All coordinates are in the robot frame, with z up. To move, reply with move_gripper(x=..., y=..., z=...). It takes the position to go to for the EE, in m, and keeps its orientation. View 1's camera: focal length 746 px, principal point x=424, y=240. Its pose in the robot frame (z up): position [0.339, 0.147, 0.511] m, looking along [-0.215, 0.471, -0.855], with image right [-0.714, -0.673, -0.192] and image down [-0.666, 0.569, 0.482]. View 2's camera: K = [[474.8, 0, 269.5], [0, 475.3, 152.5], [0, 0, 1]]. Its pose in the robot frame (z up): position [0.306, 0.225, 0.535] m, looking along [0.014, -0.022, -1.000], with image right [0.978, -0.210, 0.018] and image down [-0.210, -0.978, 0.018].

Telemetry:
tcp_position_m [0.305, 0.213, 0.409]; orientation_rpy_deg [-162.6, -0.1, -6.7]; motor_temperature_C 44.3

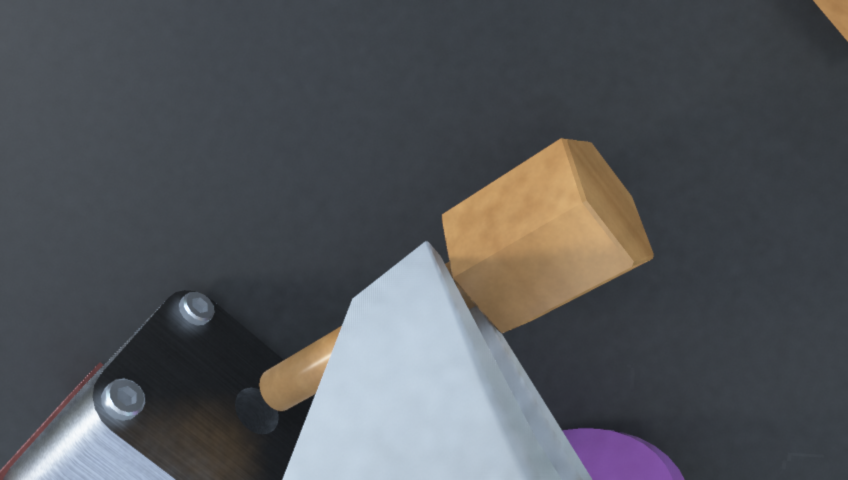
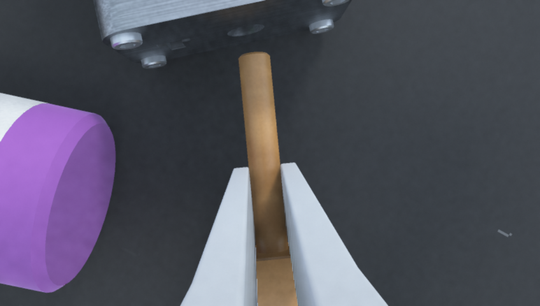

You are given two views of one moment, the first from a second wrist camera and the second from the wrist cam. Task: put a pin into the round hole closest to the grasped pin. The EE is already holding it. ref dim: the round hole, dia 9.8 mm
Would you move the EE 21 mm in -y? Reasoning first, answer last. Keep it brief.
Now at [0.305, 0.213, 0.409]
Move by [0.000, -0.021, 0.000]
x: 0.305 + 0.000 = 0.305
y: 0.213 - 0.021 = 0.192
z: 0.409 + 0.000 = 0.409
=> move_gripper(x=0.305, y=0.192, z=0.409)

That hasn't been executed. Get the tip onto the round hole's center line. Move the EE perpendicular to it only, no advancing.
move_gripper(x=0.304, y=0.213, z=0.409)

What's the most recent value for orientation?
[-162.6, -0.1, -6.7]
